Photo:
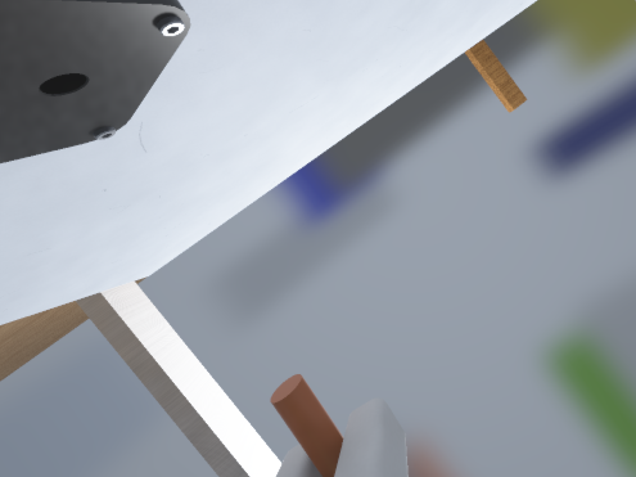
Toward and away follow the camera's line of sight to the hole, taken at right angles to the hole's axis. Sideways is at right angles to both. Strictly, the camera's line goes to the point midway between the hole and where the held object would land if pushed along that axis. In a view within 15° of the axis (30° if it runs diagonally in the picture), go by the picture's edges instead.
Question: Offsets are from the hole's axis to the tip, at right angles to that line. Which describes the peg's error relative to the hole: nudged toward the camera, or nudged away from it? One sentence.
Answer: It's nudged toward the camera.
